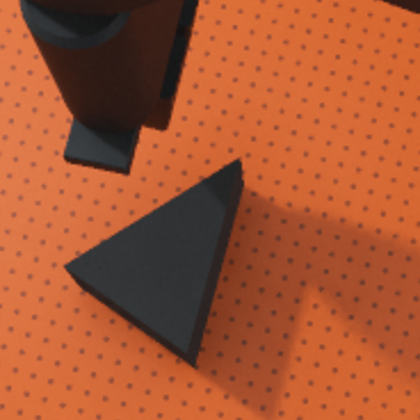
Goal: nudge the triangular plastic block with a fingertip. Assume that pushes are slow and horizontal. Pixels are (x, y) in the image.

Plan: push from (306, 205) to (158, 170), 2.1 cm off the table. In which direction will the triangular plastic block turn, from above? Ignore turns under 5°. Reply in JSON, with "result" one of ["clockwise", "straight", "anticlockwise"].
{"result": "anticlockwise"}

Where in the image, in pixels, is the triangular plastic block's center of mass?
(168, 268)
